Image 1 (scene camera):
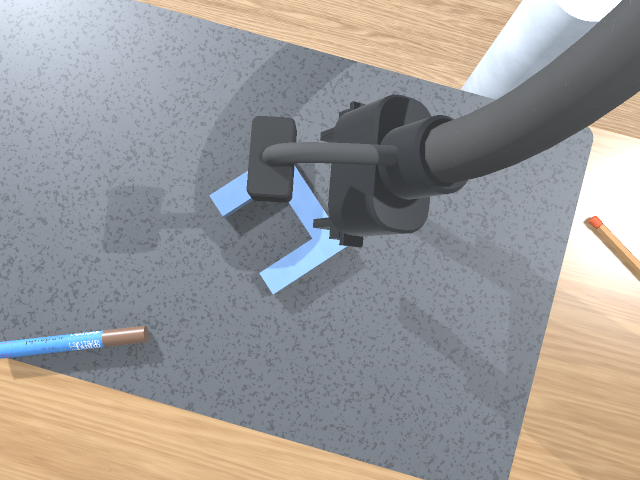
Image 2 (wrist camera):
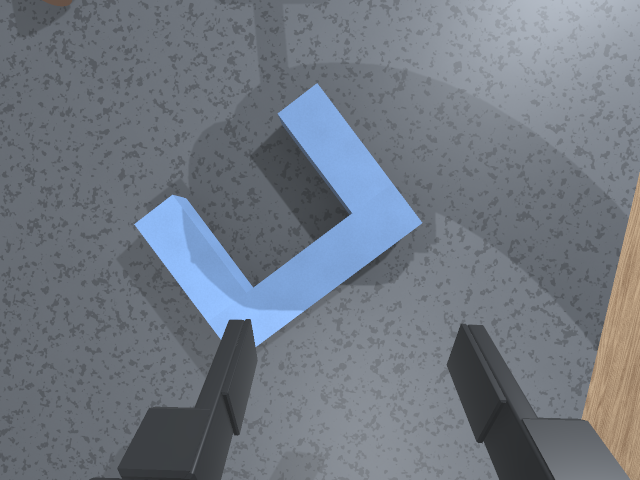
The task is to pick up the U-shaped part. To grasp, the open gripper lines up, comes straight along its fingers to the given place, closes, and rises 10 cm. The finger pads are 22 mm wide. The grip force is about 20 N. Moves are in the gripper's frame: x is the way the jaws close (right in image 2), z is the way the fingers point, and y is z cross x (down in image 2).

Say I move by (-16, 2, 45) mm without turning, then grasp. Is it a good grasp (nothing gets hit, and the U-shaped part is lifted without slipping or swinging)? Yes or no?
No

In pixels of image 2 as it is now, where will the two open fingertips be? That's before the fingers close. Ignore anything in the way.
(242, 270) and (386, 272)
